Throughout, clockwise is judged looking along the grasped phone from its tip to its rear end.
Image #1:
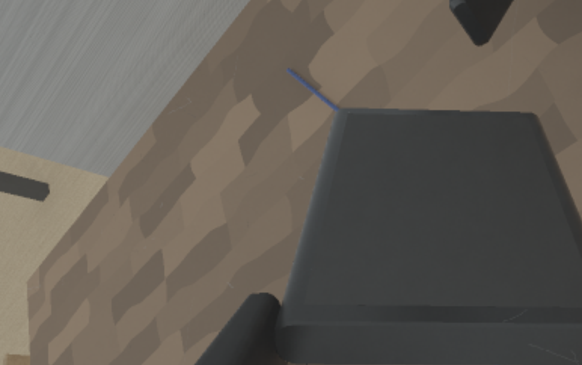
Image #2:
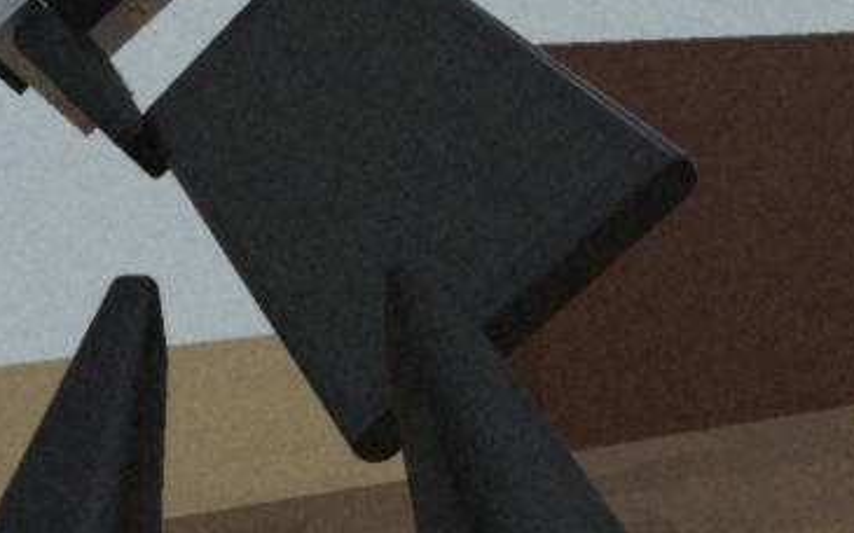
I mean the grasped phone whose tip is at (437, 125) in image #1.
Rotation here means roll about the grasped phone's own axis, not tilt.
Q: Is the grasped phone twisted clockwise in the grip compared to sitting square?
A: no
